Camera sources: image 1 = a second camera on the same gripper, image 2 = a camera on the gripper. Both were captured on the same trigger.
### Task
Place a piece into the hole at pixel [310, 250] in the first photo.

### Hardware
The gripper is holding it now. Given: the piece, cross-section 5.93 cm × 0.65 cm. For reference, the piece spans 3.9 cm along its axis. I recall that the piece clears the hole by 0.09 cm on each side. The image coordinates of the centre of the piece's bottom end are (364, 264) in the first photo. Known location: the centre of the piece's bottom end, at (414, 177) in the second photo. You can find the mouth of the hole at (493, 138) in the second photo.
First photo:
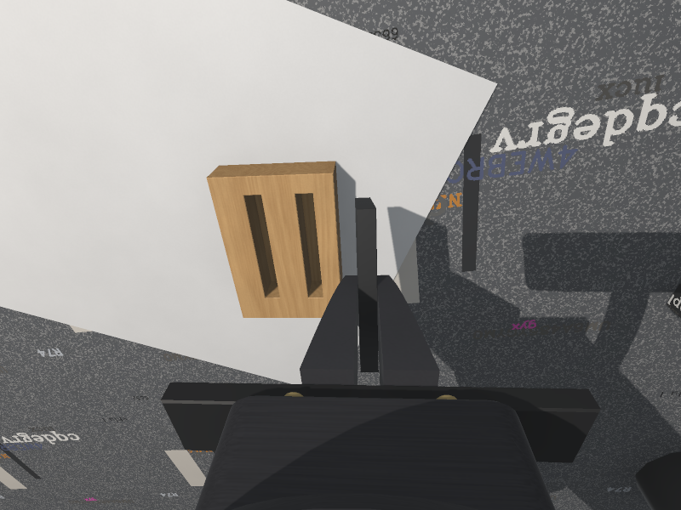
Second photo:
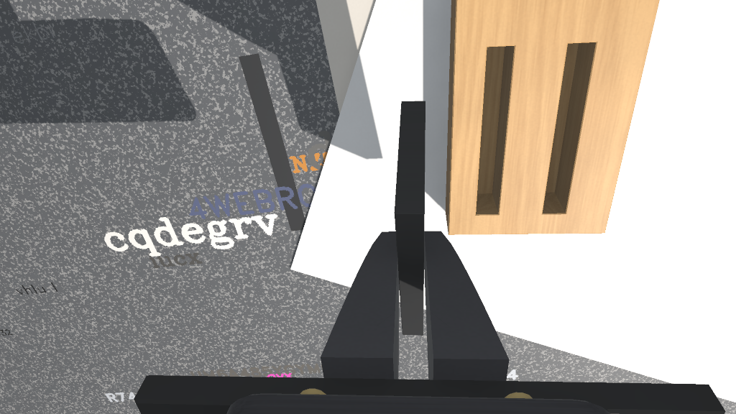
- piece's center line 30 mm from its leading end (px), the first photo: (366, 286)
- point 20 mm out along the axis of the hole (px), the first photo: (305, 273)
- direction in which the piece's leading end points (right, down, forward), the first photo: [0.04, -0.25, 0.97]
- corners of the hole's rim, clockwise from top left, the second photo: (487, 47), (514, 46), (498, 214), (475, 214)
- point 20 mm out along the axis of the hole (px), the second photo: (503, 164)
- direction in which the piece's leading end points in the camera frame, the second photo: [0.08, -0.76, 0.64]
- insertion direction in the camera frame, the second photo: [0.07, -0.52, 0.85]
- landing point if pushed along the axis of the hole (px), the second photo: (413, 151)
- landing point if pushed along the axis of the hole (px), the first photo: (364, 242)
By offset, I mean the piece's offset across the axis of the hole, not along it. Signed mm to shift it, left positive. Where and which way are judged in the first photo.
26.0 mm
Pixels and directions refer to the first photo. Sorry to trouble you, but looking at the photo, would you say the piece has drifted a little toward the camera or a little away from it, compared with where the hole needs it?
toward
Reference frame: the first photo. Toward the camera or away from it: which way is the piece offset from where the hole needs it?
Toward
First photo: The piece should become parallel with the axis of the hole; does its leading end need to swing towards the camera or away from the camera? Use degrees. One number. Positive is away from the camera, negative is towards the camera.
-18
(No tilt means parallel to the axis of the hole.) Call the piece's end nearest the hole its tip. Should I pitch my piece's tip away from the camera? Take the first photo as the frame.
No.
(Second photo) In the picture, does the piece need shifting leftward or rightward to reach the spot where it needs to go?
It needs shifting rightward.
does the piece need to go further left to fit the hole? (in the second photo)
no
